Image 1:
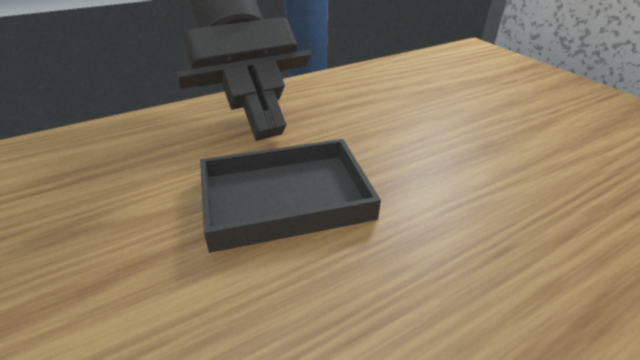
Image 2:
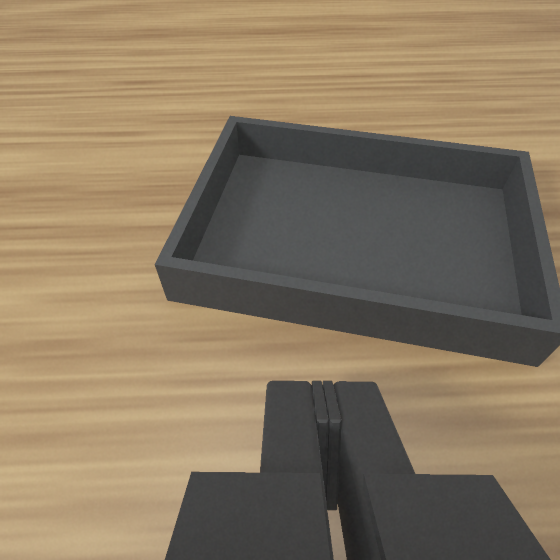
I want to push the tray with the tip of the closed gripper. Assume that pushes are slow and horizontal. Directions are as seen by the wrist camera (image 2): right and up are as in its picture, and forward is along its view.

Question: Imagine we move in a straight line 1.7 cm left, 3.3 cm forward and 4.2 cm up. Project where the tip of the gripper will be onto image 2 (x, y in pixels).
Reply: (259, 260)

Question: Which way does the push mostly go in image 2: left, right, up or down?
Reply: up

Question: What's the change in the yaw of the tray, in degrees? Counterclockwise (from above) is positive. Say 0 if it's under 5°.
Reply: -16
